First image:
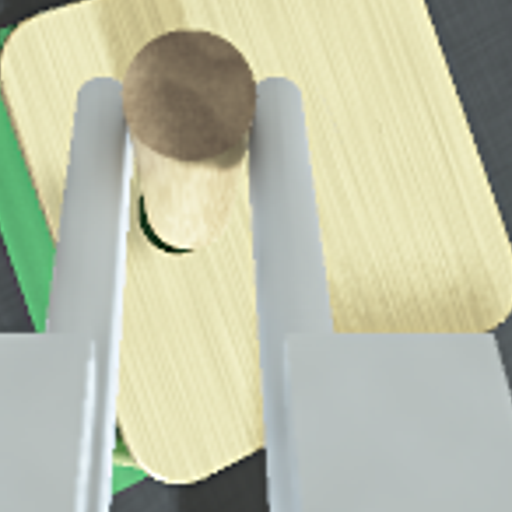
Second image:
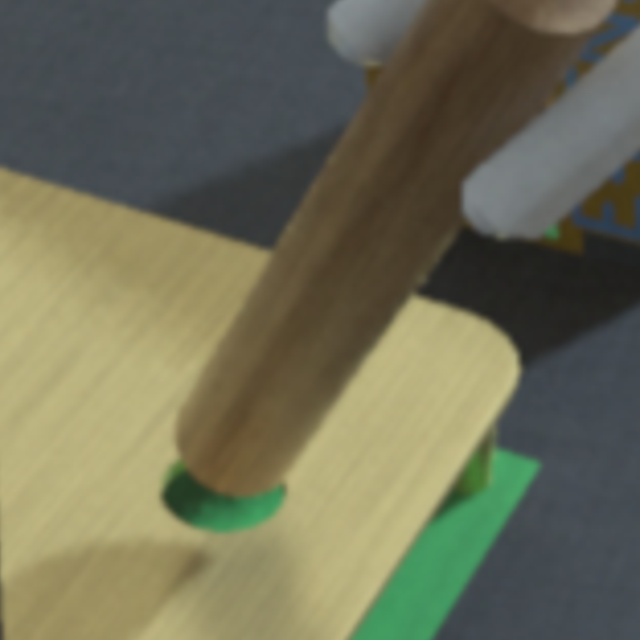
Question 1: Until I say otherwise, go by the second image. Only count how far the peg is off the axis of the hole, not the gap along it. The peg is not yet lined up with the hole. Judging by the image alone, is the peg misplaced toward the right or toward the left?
Toward the right
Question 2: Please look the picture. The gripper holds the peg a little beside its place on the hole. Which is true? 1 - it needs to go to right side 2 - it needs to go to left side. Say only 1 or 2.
2
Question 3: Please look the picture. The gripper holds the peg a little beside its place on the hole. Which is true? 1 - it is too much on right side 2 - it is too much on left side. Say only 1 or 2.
1
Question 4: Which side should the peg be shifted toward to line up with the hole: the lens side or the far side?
the far side
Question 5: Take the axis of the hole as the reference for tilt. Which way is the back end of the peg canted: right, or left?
It's canted right.
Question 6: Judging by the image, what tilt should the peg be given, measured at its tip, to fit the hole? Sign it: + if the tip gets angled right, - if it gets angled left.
16°
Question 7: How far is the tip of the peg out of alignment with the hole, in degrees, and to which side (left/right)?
16 degrees, left
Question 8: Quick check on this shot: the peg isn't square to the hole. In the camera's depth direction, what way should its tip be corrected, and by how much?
Toward the camera, 22°
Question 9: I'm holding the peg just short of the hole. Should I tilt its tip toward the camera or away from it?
Toward the camera.
